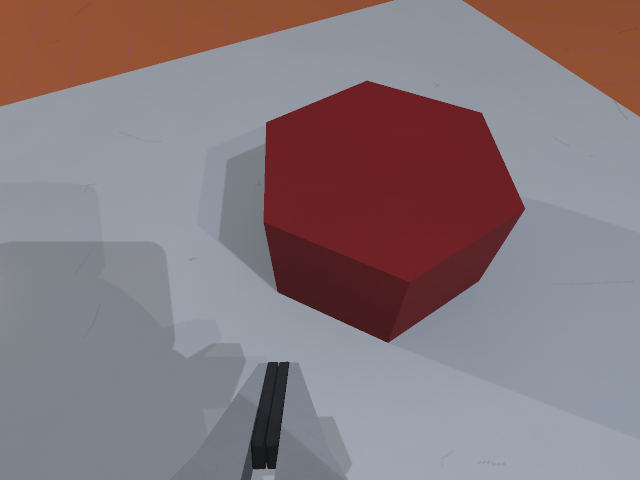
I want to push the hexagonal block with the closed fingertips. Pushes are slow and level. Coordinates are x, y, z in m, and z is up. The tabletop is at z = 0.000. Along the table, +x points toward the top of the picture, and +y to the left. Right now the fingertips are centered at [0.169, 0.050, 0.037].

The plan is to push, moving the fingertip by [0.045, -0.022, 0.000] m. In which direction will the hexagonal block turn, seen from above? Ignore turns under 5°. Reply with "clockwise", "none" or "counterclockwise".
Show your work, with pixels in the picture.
The push goes from [279, 371] to [359, 223].
In the picture, it goes mostly up.
The center of mass is at [376, 204]. Projected to the push's height, it's at [381, 175].
The push's line passes through the center of mass.
Pushing up, through the center of mass, slides it with almost no turn.
Answer: none

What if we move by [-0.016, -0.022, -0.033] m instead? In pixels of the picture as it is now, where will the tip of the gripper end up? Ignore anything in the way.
[363, 464]

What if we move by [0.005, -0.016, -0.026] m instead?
[340, 380]

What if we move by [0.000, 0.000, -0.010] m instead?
[282, 383]

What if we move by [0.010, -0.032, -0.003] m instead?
[405, 335]

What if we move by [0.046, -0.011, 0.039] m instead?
[323, 112]

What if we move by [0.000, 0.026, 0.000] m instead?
[173, 372]
